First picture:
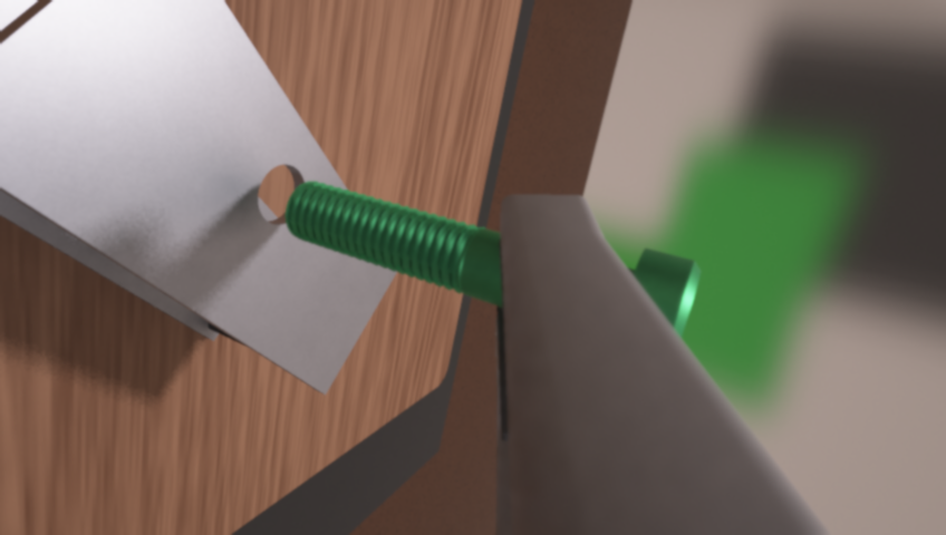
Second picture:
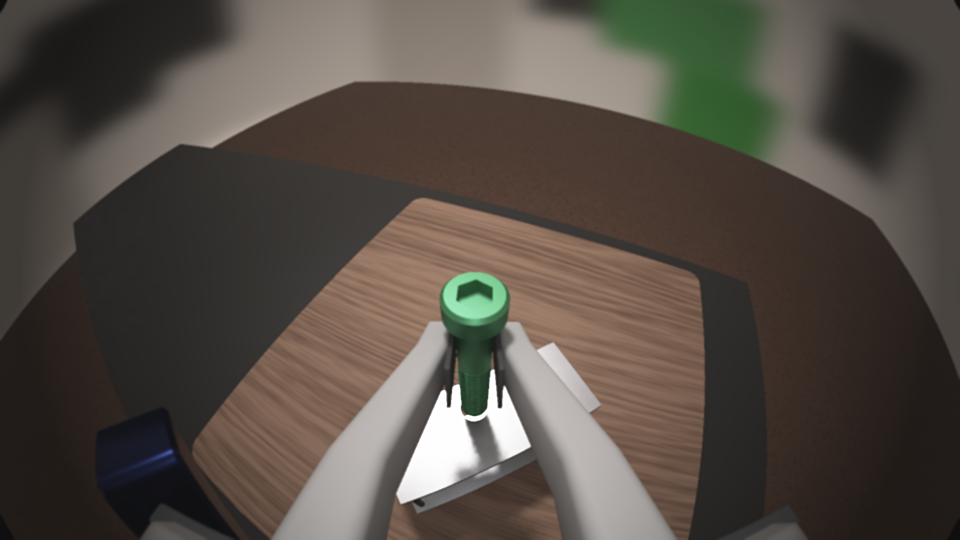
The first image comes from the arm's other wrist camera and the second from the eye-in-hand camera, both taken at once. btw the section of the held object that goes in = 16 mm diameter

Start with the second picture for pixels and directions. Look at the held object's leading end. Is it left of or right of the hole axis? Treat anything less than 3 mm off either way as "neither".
neither
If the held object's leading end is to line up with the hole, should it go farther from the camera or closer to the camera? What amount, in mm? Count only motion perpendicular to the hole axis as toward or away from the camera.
farther, 2.9 mm
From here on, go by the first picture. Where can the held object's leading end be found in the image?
(306, 210)
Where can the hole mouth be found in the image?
(282, 195)
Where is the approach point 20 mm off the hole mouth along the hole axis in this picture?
(340, 212)
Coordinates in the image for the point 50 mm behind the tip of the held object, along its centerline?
(476, 262)
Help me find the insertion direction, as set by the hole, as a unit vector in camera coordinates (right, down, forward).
[-0.88, -0.28, 0.38]
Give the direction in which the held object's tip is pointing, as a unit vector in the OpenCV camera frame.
[-0.88, -0.28, 0.38]
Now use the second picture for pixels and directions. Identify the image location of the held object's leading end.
(474, 404)
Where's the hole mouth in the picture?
(473, 407)
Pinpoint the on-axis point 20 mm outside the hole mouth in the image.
(473, 393)
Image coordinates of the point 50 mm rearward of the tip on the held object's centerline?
(474, 360)
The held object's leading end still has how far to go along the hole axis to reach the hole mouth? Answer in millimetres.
11.2 mm
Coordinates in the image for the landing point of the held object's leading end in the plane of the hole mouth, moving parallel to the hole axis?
(474, 412)
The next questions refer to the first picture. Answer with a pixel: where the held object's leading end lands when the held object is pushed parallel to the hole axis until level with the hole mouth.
(275, 200)
